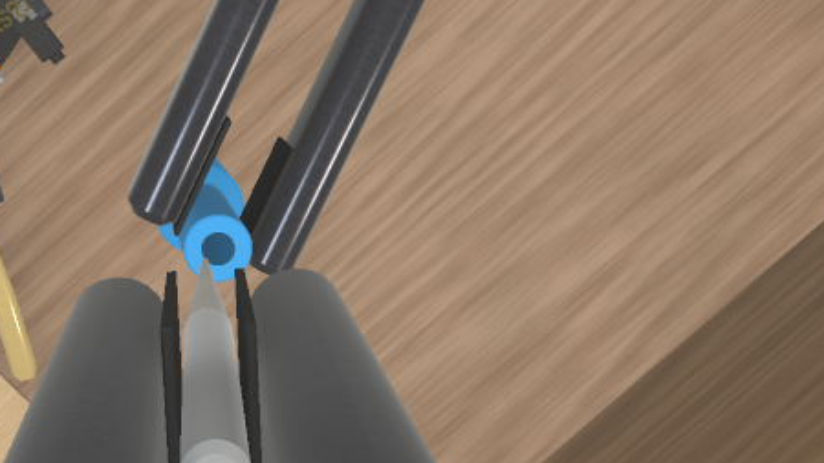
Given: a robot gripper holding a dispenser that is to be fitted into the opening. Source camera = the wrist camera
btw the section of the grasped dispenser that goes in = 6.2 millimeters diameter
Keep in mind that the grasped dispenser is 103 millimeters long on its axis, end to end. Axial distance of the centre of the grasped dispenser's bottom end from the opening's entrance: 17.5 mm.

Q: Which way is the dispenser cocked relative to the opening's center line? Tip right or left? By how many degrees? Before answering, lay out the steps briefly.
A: Tip at (205, 261)
50 mm back along its center line: (208, 331)
If it were straight, that would be at (231, 330)
The difference has a component of 22.9 px left
At about 7.25 px/mm, that's 22.9 / 7.25 = 3.2 mm
Its back end leans asin(3.2 / 50) = 4° that way, so its tip points right
Answer: right, 4 degrees
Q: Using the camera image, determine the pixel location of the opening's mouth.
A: (218, 249)
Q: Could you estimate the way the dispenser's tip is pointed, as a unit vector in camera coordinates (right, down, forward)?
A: [-0.05, -0.21, 0.98]
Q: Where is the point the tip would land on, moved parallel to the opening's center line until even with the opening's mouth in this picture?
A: (198, 244)
